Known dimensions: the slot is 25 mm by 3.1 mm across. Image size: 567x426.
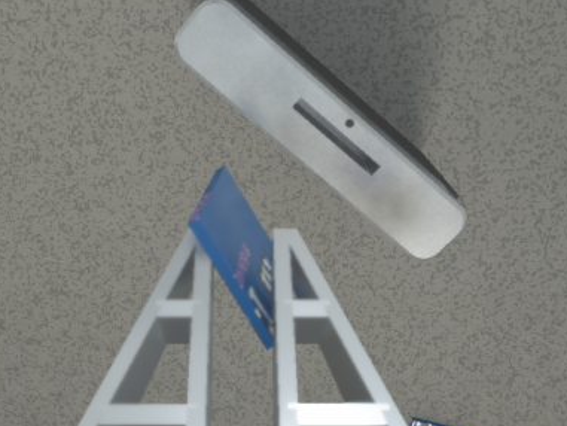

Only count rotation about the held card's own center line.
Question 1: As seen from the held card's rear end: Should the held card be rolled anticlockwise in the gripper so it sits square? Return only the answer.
no
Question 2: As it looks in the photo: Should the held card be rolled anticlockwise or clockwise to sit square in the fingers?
clockwise
